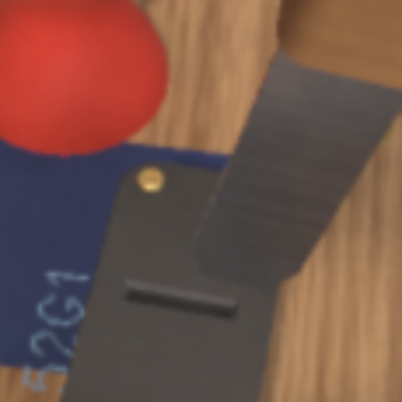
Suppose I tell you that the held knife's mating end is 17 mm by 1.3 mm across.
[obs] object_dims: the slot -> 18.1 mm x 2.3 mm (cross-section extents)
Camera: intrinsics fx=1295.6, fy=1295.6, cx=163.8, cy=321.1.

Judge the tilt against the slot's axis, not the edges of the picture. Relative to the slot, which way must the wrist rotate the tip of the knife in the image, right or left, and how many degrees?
Right, 9 degrees
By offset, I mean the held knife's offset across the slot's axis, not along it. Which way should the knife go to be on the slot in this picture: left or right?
left
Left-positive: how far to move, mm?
9 mm
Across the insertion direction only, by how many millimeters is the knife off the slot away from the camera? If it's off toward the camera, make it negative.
-3 mm
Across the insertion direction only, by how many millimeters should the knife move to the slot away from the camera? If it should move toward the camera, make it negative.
+3 mm
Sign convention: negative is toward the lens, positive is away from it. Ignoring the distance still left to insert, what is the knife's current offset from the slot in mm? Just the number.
-3
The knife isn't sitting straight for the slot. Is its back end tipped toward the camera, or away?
Toward
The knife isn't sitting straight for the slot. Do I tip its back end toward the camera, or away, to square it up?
Away
